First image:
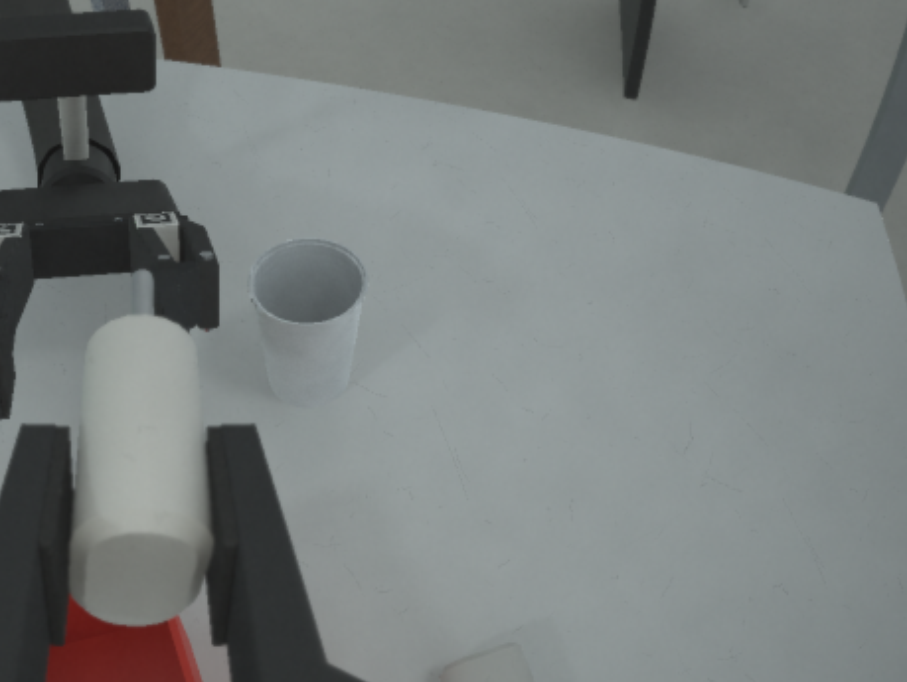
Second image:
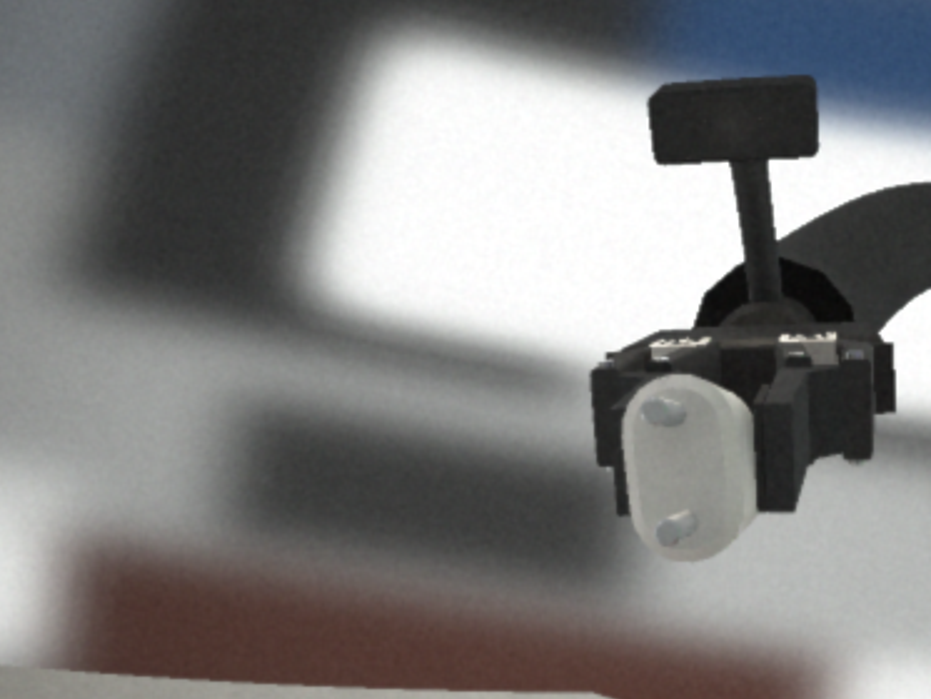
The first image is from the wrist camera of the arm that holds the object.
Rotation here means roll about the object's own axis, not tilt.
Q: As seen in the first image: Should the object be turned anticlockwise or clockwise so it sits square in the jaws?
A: anticlockwise
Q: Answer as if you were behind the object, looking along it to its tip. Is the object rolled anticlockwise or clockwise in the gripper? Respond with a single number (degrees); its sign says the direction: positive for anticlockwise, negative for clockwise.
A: -5
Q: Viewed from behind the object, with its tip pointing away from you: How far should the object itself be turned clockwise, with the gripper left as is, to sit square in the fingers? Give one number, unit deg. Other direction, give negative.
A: -5
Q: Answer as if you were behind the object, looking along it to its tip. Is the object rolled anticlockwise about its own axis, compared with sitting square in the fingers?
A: no
